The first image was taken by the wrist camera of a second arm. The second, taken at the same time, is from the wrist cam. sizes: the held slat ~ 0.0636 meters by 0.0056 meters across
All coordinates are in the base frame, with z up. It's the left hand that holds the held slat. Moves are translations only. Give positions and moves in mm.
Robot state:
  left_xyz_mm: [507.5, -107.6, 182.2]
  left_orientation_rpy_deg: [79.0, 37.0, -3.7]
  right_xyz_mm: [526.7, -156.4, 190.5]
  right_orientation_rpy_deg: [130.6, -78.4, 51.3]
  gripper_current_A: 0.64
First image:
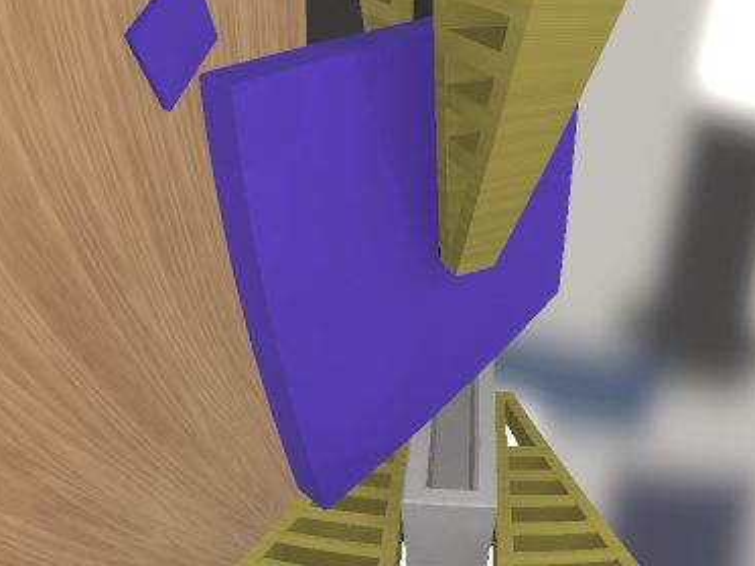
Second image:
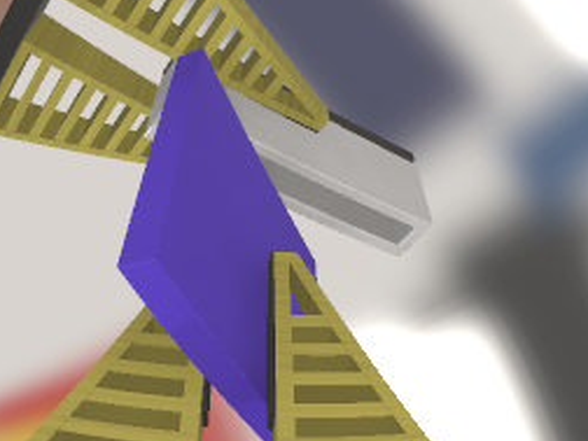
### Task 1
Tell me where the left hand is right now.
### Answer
[507.5, -107.6, 182.2]
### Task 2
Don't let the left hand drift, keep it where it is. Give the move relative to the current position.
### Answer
[0.0, 0.0, 0.0]
